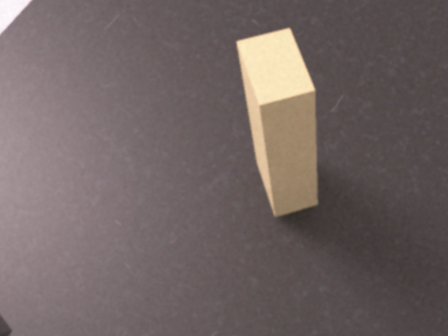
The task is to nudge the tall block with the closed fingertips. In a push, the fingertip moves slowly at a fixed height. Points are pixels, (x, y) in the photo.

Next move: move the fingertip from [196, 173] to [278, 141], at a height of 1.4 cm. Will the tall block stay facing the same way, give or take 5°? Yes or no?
No
